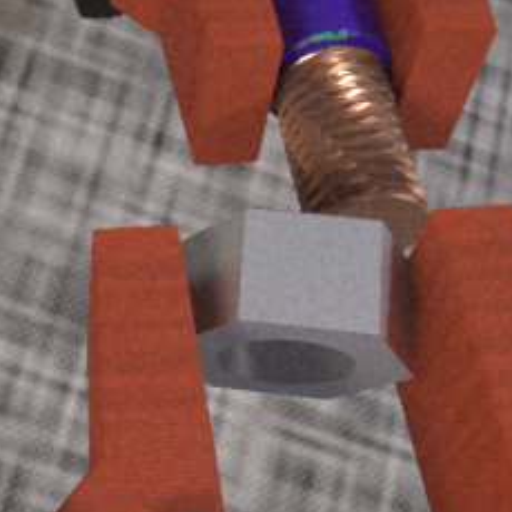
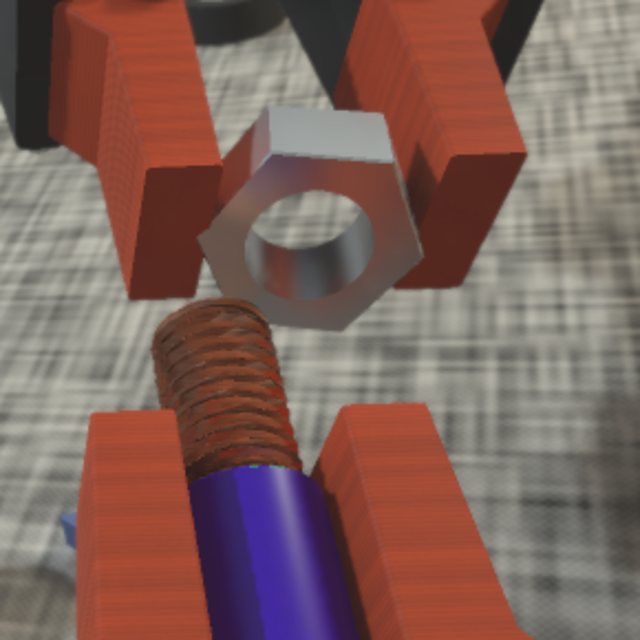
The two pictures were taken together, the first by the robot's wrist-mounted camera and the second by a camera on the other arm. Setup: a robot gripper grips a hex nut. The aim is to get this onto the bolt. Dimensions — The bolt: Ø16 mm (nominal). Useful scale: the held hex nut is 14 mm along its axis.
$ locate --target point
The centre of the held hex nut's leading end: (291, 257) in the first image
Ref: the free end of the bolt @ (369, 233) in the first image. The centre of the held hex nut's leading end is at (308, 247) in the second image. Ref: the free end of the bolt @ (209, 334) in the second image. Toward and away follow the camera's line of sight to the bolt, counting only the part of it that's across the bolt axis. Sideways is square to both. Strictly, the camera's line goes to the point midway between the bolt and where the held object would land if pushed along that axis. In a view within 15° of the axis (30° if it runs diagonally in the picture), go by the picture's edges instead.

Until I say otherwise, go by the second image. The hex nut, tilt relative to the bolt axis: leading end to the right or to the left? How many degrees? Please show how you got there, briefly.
Leading end at (308, 247)
10 mm back along its center line: (304, 210)
If it were straight, that would be at (294, 195)
The difference has a component of 8.0 px to the right
At about 7.75 px/mm, that's 8.0 / 7.75 = 1.0 mm
Its rear end leans asin(1.0 / 10) = 6° that way, so its leading end points to the left
Answer: Left, 6°

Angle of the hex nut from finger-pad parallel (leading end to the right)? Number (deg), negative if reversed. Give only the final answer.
-11

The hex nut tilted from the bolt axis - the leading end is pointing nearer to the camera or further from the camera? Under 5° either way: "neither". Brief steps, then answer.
Leading end at (308, 247)
10 mm back along its center line: (304, 210)
If it were straight, that would be at (294, 195)
The difference has a component of 14.5 px further from the camera
At about 5.26 px/mm, that's 14.5 / 5.26 = 2.8 mm
Its rear end leans asin(2.8 / 10) = 16° that way, so its leading end points nearer to the camera
Answer: Nearer

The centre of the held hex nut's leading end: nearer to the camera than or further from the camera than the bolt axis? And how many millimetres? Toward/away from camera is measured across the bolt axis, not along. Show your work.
The second image: leading end at (308, 247), bolt at (209, 334)
The first image: leading end at (291, 257), bolt at (369, 233)
Let g be the gap along the axis, d the offset away from the second image's camera, and s the offset to the right in the second image
s ≈ 14.7 mm
In the second image it looks 8.3 mm out along the axis: 0.77 g - 0.64 d + 0.04 s = 8.3
In the first image it looks 0.3 mm out along the axis: 0.83 g + 0.41 d - 0.38 s = 0.3
Solving: g = 8.2 mm, d = -2.2 mm
Answer: Nearer, 2.2 mm

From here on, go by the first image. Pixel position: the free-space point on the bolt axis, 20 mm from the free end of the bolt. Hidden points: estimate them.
(407, 364)

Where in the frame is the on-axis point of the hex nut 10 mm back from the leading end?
(287, 334)

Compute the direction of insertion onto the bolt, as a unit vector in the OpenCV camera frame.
[-0.04, -0.85, 0.53]

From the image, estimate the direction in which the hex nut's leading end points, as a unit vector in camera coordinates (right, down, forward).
[0.14, -0.94, 0.32]

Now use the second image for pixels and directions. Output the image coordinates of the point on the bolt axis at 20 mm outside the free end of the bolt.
(188, 229)

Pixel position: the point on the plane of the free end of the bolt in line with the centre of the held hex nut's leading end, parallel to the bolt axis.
(320, 293)

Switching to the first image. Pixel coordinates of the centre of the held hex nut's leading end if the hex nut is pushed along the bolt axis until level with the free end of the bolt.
(279, 205)

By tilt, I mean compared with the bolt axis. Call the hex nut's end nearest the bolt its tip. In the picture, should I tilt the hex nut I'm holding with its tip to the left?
Yes
